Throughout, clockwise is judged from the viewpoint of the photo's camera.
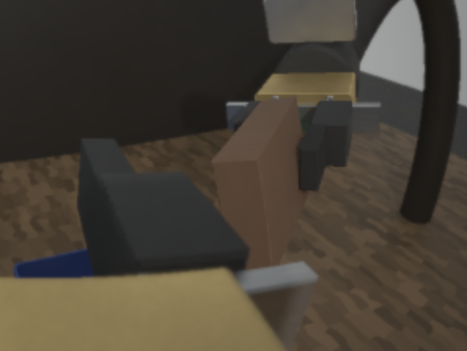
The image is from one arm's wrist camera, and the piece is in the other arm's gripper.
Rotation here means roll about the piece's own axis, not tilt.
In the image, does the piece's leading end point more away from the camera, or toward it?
Toward
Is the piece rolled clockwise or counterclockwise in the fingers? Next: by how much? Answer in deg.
Counterclockwise, 8 degrees
